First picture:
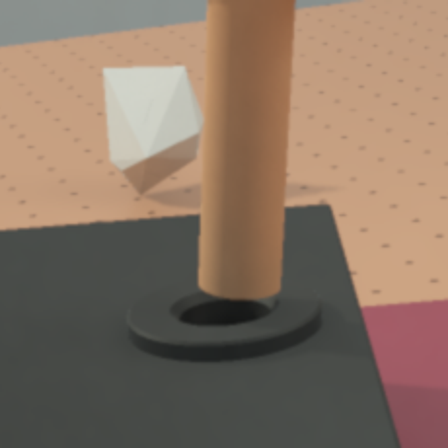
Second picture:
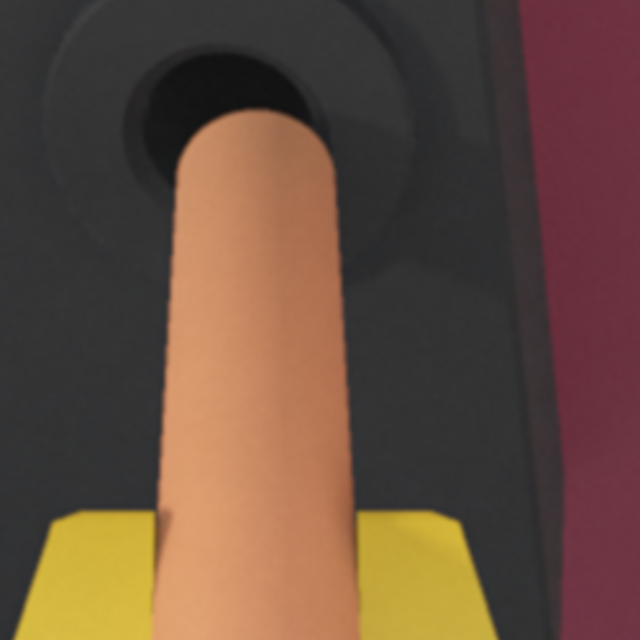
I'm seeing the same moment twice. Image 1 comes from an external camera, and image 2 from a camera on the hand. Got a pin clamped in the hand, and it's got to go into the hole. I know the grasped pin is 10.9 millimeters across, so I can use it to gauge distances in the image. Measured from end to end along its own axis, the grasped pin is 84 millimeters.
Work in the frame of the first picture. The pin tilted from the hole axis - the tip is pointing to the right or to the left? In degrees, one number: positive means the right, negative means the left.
-7

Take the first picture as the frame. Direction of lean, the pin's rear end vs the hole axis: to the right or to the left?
Right
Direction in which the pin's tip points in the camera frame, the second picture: [0.00, -0.65, 0.76]
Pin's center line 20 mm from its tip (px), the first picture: (245, 138)
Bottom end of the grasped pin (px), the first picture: (239, 285)
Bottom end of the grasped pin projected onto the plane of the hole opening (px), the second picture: (262, 158)
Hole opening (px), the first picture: (224, 306)
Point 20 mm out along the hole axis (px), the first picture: (210, 162)

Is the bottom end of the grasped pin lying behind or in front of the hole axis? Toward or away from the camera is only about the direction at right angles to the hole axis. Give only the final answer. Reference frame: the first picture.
In front

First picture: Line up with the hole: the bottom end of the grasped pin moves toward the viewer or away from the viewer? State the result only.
Away

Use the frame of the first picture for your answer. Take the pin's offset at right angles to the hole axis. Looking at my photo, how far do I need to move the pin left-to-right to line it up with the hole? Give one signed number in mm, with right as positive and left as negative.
-2 mm

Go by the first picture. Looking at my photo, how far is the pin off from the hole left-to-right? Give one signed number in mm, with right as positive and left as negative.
+2 mm
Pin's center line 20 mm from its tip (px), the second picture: (256, 341)
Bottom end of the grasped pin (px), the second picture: (256, 182)
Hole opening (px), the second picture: (226, 141)
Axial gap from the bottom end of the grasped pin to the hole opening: 3 mm
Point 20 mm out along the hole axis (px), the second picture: (183, 295)
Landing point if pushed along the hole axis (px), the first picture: (241, 309)

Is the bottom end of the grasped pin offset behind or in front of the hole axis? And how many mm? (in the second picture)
1 mm behind
